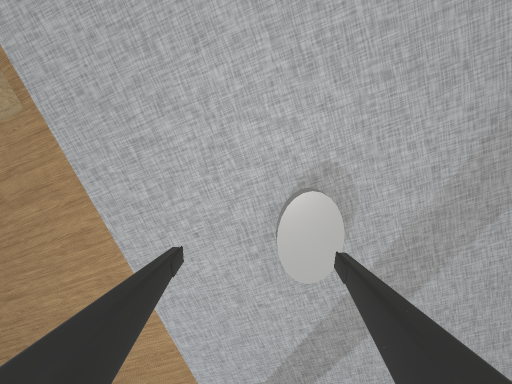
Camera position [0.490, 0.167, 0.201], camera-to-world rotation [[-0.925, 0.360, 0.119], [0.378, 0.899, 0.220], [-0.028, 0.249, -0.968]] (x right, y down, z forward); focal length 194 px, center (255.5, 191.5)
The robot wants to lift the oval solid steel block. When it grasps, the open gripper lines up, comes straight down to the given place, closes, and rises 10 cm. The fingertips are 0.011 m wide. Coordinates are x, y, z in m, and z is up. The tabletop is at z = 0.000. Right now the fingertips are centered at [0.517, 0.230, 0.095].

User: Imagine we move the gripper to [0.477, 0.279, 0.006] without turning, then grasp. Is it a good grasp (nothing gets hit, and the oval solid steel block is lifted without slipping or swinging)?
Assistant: Yes

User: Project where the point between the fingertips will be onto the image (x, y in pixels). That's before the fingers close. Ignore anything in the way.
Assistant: [310, 235]

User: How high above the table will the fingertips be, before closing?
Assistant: 0.006 m

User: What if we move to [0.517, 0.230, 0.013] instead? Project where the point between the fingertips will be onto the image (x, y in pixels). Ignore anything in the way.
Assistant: [259, 210]

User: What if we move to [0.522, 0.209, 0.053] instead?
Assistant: [243, 207]
